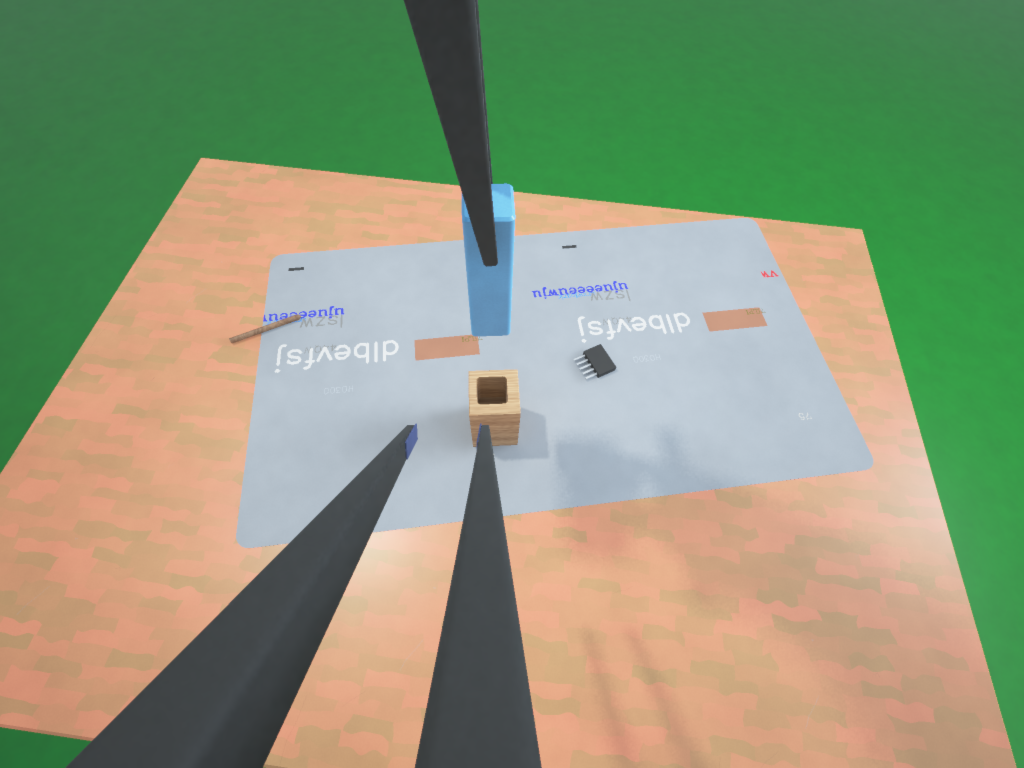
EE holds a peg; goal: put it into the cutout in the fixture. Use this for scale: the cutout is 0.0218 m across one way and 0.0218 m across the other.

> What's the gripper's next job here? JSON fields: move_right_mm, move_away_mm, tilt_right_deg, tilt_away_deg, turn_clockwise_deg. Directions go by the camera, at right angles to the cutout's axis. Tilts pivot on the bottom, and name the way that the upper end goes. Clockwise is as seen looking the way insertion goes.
{"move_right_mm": 0.0, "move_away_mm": 0.0, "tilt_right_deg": 0, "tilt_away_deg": 0, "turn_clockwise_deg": 0}
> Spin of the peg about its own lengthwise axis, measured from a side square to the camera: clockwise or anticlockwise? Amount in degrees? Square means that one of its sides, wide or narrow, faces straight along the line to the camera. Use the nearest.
anticlockwise, 1°
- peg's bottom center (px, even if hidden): (490, 321)
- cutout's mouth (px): (492, 390)
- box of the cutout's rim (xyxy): [476, 376, 508, 404]
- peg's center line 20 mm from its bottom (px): (489, 298)
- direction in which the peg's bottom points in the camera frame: [-0.03, 0.46, 0.89]
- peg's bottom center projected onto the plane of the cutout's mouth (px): (492, 390)
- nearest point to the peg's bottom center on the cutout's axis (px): (490, 321)
